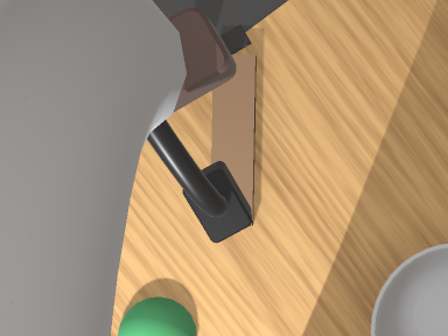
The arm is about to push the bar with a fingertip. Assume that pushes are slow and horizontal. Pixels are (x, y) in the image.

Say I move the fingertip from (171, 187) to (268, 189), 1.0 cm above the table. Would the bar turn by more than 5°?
Yes.
